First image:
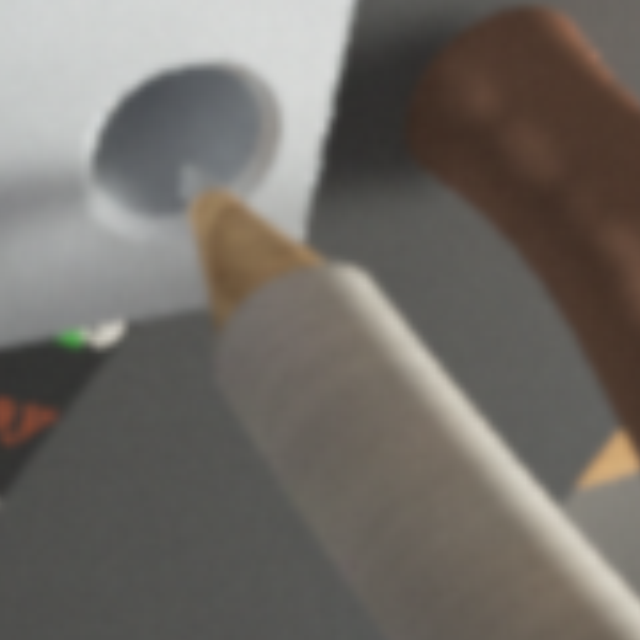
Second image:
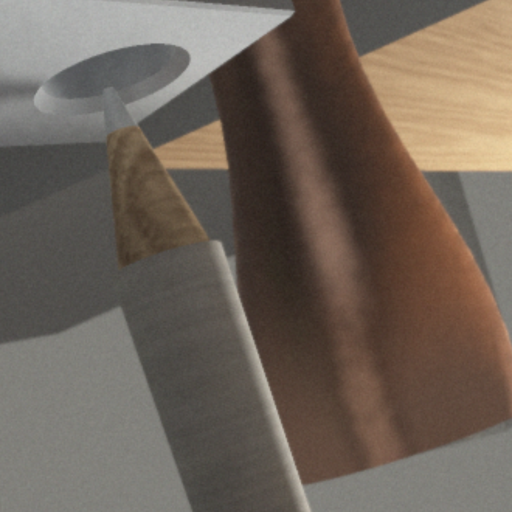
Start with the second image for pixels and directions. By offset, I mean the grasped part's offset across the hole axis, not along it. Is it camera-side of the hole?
No.
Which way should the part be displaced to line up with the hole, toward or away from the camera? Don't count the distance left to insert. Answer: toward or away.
toward
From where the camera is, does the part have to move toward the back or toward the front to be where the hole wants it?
front
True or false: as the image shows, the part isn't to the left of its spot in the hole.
False
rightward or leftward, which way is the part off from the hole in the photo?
leftward
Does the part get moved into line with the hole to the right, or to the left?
right
